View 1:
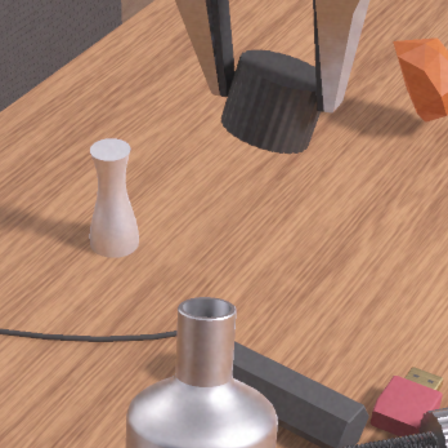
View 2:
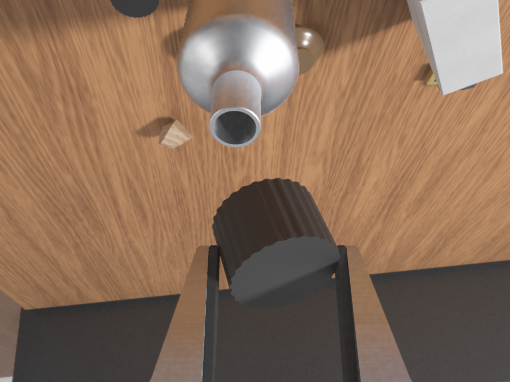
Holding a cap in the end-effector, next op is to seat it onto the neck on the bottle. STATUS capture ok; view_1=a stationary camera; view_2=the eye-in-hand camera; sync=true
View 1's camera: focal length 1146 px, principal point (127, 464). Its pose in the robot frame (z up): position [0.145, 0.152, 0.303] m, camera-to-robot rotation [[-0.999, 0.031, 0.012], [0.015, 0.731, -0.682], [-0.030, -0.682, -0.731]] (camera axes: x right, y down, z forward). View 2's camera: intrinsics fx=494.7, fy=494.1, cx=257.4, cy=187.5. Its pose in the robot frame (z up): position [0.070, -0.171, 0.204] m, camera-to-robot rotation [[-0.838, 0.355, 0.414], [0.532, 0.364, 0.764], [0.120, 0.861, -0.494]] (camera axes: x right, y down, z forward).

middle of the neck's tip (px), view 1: (207, 307)
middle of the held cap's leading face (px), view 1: (264, 131)
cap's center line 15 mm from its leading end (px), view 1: (285, 70)
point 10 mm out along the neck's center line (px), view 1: (208, 270)
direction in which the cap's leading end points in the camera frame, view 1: [-0.24, 0.75, 0.62]
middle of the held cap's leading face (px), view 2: (263, 216)
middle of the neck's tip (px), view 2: (235, 128)
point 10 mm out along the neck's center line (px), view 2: (233, 151)
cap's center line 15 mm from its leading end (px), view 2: (285, 274)
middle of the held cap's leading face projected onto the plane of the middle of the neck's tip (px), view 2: (262, 98)
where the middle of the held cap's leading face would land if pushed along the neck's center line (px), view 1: (252, 301)
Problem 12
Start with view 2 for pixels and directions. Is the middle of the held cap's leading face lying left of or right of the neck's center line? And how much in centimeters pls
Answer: right, 0.73 cm
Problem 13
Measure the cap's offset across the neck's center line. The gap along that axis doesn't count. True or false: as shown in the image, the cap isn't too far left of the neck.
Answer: True
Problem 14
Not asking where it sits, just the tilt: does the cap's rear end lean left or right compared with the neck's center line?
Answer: right
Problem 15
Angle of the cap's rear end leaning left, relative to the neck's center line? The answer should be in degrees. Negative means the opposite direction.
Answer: -16.0
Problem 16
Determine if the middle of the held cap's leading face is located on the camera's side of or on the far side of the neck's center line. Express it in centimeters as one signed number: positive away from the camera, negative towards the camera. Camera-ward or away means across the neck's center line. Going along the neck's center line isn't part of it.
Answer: -1.05
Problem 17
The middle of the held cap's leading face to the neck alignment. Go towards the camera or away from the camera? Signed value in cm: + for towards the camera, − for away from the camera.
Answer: -1.05
